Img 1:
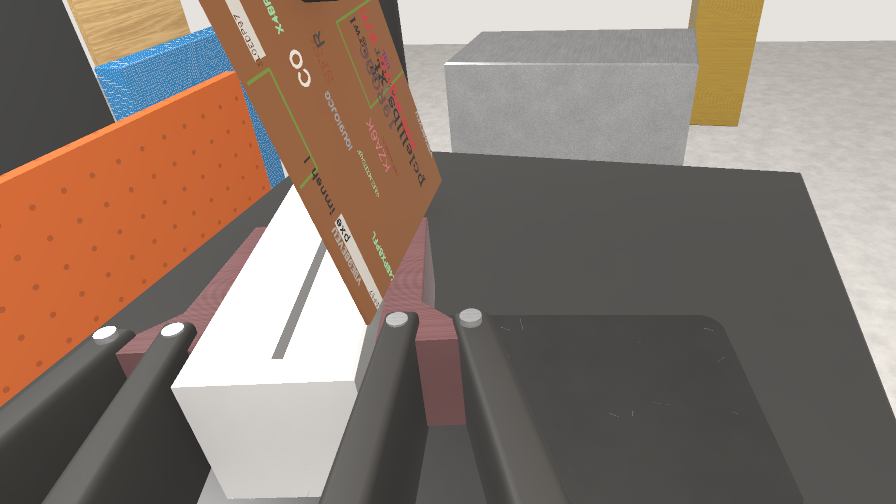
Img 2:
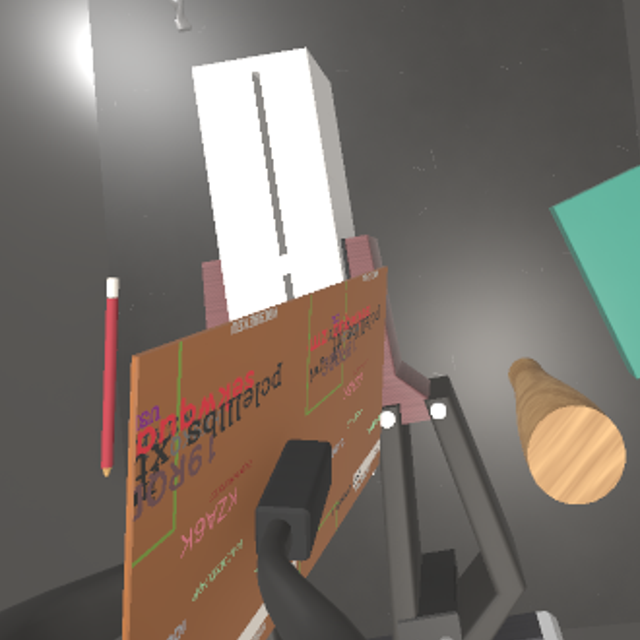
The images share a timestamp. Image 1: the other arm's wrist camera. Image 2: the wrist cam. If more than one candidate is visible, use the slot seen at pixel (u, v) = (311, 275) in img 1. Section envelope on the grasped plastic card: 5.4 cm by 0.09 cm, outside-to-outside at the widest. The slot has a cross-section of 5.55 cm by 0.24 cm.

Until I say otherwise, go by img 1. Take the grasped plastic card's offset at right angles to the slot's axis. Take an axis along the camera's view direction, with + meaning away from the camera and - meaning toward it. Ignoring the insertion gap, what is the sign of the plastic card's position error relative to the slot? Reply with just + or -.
-

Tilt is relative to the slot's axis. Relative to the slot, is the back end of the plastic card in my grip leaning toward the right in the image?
No

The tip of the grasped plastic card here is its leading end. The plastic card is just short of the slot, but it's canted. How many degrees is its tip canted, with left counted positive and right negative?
-12°

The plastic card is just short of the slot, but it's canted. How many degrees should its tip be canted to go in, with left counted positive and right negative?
+12°

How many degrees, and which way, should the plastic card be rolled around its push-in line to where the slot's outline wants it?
12° counterclockwise.

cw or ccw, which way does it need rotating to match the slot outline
ccw

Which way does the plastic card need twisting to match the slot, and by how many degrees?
Counterclockwise, 12°

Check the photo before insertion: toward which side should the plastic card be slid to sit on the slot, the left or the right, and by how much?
The left, 23.4 mm

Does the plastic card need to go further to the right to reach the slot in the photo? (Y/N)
N
